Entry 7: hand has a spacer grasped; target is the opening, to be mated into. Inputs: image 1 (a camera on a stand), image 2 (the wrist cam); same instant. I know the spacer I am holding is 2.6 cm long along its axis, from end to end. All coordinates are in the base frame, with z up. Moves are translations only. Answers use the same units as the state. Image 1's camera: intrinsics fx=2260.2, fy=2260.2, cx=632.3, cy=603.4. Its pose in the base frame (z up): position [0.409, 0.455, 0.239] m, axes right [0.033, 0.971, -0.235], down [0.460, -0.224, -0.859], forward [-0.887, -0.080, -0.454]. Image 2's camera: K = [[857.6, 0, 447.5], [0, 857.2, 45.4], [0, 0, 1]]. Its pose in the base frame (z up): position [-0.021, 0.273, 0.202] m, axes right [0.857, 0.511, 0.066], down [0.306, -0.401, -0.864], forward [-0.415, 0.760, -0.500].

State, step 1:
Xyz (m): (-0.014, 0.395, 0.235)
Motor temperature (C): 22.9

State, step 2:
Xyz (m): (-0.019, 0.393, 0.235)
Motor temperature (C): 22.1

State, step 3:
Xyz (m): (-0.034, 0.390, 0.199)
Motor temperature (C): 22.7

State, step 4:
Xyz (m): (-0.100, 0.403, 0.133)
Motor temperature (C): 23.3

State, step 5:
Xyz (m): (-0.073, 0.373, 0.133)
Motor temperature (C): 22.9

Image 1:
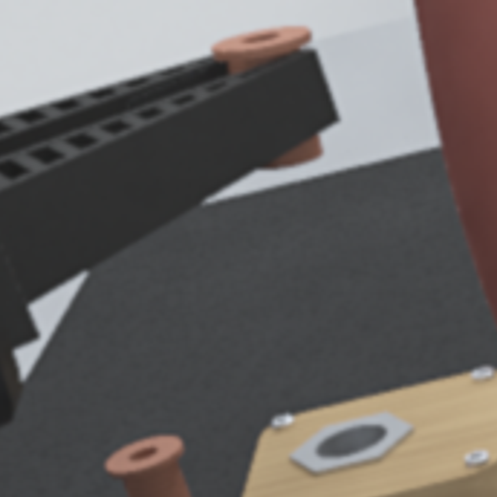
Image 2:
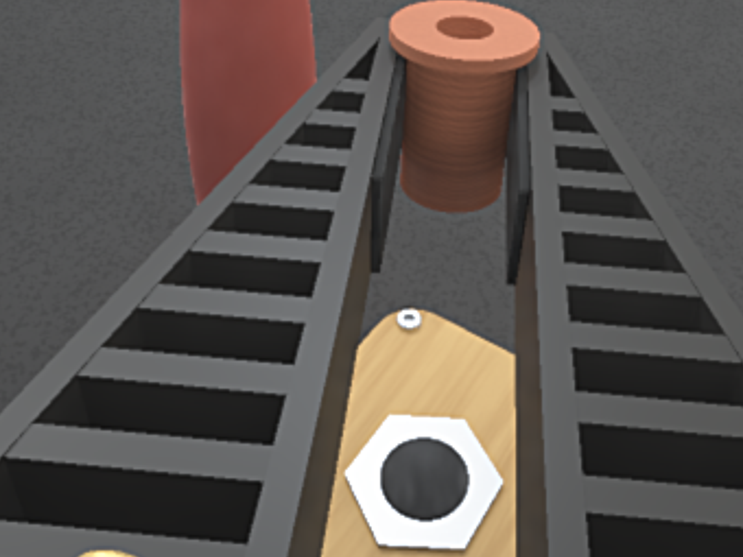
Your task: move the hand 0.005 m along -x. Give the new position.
(-0.078, 0.373, 0.133)
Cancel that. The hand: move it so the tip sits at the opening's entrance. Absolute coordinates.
(-0.070, 0.368, 0.068)
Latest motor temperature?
22.9 C
